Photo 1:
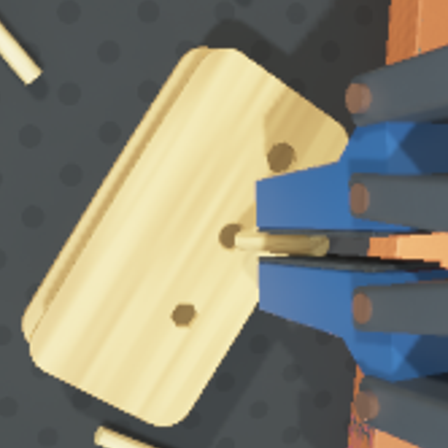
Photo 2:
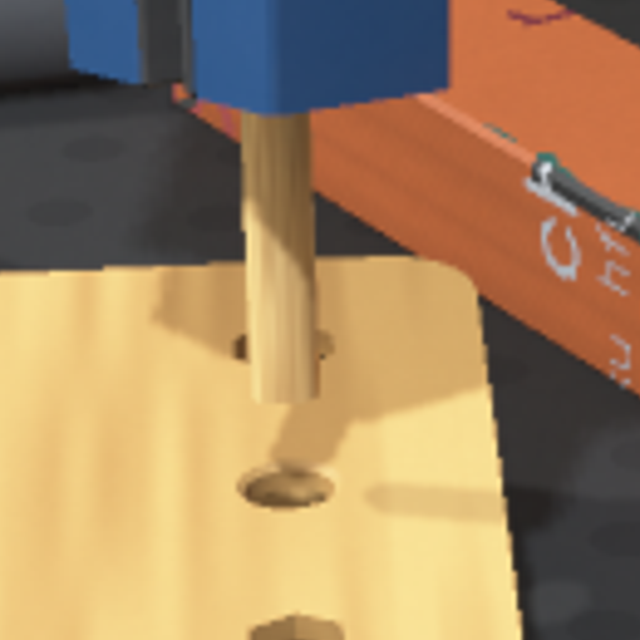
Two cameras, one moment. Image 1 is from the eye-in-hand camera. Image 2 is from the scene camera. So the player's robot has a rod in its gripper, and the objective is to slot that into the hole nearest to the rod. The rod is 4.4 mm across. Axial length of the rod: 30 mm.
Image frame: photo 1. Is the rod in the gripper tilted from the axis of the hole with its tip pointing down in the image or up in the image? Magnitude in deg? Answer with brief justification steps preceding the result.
Tip at [243, 240]
30 mm back along its center line: [317, 244]
If it were straight, that would be at [299, 276]
The difference has a component of 28.6 px up in the image
At about 5.21 px/mm, that's 28.6 / 5.21 = 5.5 mm
Its tail end leans asin(5.5 / 30) = 11° that way, so its tip points down in the image
Answer: 11° down
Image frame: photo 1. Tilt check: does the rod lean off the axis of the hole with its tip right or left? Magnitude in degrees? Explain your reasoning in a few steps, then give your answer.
Tip at [243, 240]
30 mm back along its center line: [317, 244]
If it were straight, that would be at [299, 276]
The difference has a component of 20.4 px right
At about 4.96 px/mm, that's 20.4 / 4.96 = 4.1 mm
Its tail end leans asin(4.1 / 30) = 8° that way, so its tip points left
Answer: 8° left
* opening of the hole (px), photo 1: [233, 236]
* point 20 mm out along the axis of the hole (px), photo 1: [265, 258]
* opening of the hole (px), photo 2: [289, 484]
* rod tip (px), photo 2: [285, 396]
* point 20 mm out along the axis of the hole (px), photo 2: [277, 204]
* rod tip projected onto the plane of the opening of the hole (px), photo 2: [289, 480]
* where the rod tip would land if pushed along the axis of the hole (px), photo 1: [234, 234]
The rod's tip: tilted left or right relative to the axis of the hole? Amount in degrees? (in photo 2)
1° left
